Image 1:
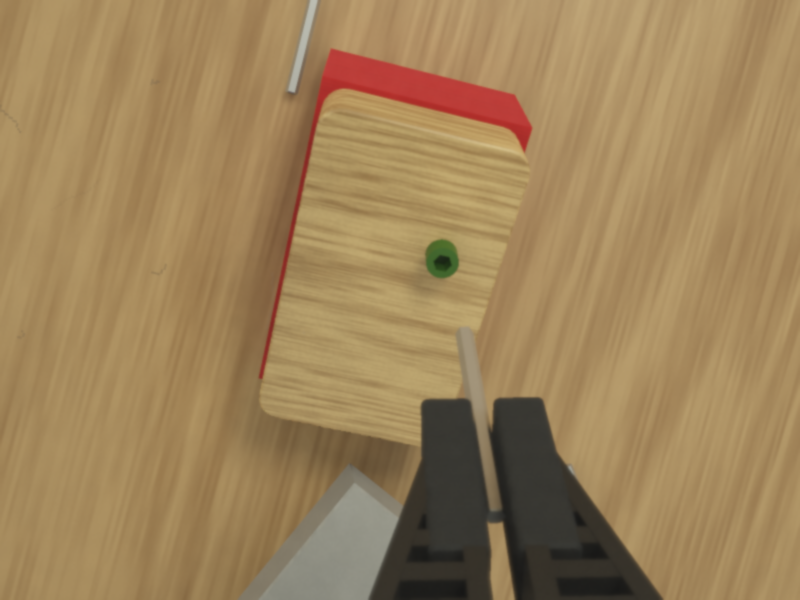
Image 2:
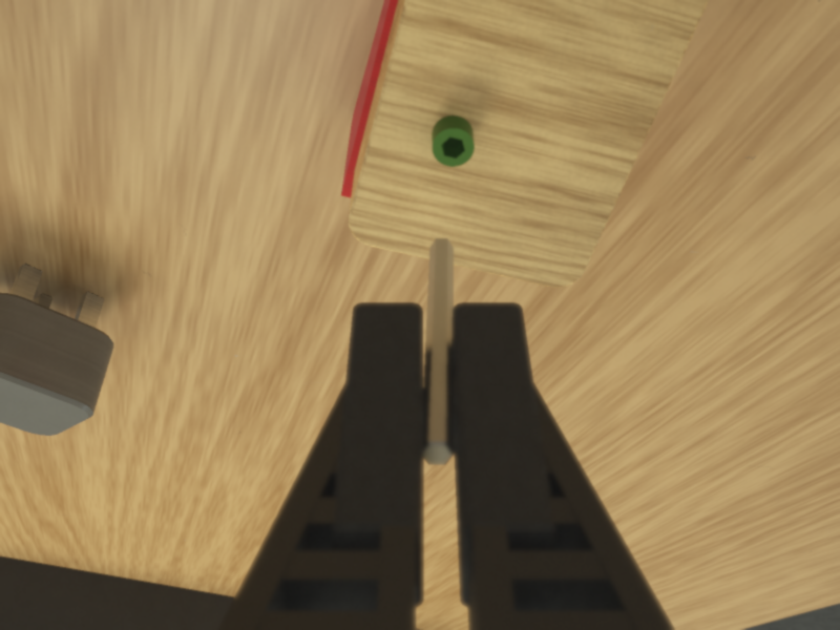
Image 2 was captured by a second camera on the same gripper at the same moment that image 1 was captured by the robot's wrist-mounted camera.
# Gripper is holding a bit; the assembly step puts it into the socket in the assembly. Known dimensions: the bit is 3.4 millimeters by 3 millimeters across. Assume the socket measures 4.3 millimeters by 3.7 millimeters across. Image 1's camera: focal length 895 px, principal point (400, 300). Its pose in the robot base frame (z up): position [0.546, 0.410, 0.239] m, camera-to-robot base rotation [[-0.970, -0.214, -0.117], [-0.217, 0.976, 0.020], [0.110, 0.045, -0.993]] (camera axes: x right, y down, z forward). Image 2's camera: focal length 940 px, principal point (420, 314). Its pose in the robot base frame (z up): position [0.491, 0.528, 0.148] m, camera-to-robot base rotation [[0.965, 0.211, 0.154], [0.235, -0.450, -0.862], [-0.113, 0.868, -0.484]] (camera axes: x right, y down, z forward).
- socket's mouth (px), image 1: (442, 263)
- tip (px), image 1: (464, 332)
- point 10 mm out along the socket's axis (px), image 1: (445, 282)
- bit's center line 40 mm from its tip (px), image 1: (489, 483)
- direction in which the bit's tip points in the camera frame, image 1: [-0.04, -0.54, 0.84]
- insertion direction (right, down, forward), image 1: [-0.01, -0.44, 0.90]
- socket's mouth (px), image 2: (453, 147)
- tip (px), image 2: (441, 246)
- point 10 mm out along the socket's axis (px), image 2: (454, 176)
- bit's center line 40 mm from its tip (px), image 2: (438, 413)
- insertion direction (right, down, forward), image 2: [0.01, -0.61, 0.80]
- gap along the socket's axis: 32 mm
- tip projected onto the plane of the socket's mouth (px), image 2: (439, 145)
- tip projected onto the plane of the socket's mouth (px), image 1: (453, 264)
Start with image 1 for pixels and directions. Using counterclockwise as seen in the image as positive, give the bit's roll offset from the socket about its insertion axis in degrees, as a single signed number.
15.1
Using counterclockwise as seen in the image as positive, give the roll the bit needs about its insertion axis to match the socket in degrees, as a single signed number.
-15.1
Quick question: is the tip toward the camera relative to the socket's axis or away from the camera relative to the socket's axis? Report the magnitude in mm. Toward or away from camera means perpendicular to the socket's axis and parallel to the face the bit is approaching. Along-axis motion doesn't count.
away, 1 mm
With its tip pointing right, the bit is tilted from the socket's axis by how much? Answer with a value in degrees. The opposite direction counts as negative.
-0.5
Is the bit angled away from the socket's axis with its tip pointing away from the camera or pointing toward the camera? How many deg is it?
toward, 6.5°
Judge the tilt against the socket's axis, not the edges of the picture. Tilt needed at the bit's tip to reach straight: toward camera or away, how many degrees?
Away, 6.5°
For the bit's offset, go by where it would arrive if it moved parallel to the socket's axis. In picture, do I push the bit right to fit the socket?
No
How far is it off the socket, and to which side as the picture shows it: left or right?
2 mm to the right
